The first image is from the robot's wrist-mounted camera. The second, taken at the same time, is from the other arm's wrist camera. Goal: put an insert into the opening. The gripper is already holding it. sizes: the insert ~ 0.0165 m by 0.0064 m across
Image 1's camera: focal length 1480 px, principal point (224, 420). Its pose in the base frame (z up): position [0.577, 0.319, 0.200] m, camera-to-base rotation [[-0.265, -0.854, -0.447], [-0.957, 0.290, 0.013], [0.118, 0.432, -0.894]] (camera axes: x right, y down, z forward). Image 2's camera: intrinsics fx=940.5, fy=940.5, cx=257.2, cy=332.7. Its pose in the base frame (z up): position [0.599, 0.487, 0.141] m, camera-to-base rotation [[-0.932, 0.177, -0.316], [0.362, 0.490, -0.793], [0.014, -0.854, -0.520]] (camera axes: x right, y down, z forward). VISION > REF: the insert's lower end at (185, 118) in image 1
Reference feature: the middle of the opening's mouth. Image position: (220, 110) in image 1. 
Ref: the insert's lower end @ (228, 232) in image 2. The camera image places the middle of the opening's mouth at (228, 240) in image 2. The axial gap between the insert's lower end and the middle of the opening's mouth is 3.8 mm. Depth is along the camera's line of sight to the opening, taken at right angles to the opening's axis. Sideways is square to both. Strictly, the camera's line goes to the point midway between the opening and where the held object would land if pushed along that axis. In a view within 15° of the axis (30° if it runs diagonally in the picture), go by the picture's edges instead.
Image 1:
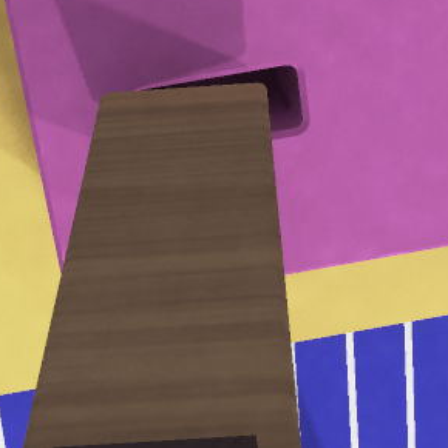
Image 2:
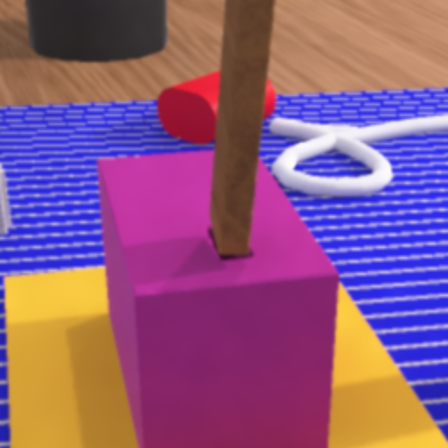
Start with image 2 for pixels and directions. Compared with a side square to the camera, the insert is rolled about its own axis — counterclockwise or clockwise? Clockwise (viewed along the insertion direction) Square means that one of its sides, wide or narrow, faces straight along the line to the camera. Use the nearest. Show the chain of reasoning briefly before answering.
Across its leading end, its midline runs from (213, 233) to (243, 232)
Square to the camera, that would run from (213, 231) to (243, 234)
So it's rolled about 11° counterclockwise
Answer: counterclockwise
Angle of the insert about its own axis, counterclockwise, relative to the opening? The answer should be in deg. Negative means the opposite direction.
-4
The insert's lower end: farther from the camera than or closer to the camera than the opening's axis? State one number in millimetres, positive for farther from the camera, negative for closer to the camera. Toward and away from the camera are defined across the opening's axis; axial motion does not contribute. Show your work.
Image 2: leading end at (228, 232), opening at (228, 240)
Image 1: leading end at (185, 118), opening at (220, 110)
Let g be the gap along the axis, d the offset away from image 2's camera, and s the offset to the right in image 2
s ≈ 0.1 mm
In image 2 it looks 1.7 mm out along the axis: 0.9 g + 0.43 d = 1.7
In image 1 it looks -3.5 mm across the axis (right is positive): 0.87 d - 0.49 s = -3.5
Solving: g = 3.8 mm, d = -4.0 mm
Answer: -4.0
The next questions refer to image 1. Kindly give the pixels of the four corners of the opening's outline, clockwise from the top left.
(134, 92), (297, 64), (304, 128), (144, 155)
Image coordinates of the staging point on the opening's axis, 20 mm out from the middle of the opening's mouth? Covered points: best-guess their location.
(246, 164)
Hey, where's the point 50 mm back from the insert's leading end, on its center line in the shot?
(171, 346)
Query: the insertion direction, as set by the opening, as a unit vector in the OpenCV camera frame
[-0.12, -0.43, 0.89]
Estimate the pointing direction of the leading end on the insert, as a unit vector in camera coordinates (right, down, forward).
[0.00, -0.50, 0.87]
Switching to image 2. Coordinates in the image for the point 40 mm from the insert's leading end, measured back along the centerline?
(245, 49)
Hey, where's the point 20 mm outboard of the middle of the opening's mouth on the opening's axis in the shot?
(227, 153)
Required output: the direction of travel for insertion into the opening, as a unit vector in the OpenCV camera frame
[-0.01, 0.85, 0.52]
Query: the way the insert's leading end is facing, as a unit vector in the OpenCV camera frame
[-0.10, 0.79, 0.61]
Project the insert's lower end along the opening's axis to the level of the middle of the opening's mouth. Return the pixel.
(228, 248)
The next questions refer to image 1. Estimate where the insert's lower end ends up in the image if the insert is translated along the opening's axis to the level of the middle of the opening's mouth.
(181, 109)
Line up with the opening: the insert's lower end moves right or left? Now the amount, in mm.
right, 3.6 mm
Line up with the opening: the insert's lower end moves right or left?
right
